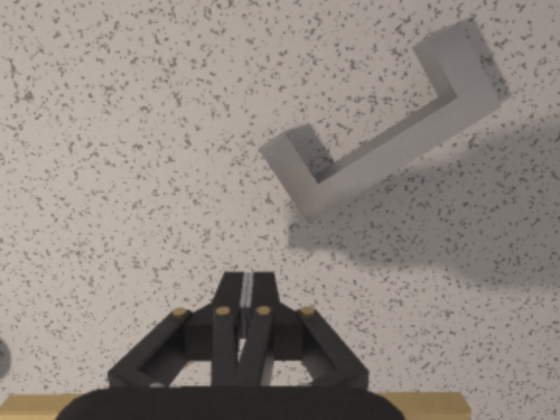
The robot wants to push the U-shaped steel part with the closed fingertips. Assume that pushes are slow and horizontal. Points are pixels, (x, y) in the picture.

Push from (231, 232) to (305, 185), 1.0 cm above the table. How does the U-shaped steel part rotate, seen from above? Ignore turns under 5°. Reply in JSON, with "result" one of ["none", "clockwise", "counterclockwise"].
{"result": "none"}
